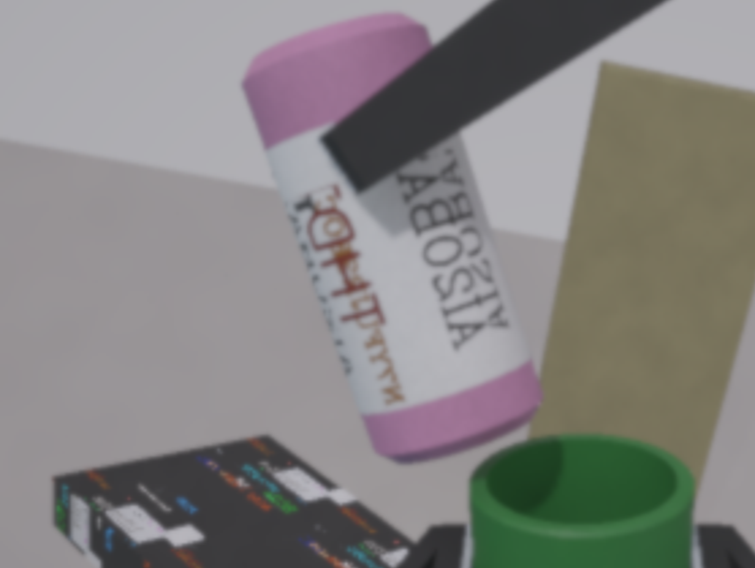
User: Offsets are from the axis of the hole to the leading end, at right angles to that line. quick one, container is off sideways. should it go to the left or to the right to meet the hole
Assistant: to the right

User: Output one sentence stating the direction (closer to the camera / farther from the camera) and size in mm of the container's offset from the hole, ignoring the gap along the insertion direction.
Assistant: The container is 4.2 mm farther from the camera.

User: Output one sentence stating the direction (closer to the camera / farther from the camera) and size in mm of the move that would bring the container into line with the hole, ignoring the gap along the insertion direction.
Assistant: Move it 4.2 mm closer to the camera.

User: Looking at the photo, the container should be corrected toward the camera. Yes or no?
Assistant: Yes

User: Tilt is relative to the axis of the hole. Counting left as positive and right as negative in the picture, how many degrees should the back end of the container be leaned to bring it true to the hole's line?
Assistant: -16°

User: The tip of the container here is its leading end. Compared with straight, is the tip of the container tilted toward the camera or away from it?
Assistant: The tip is tilted 13° toward the camera.
